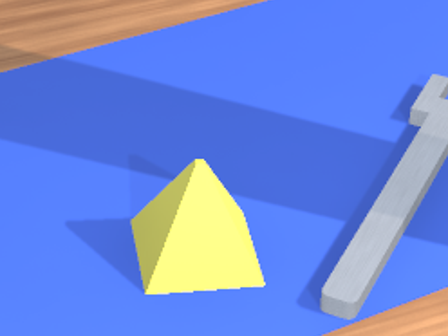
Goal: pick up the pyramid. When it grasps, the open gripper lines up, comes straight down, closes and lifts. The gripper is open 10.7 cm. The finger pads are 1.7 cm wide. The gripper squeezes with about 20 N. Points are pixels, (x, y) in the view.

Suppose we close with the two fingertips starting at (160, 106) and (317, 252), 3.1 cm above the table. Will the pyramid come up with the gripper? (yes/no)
no
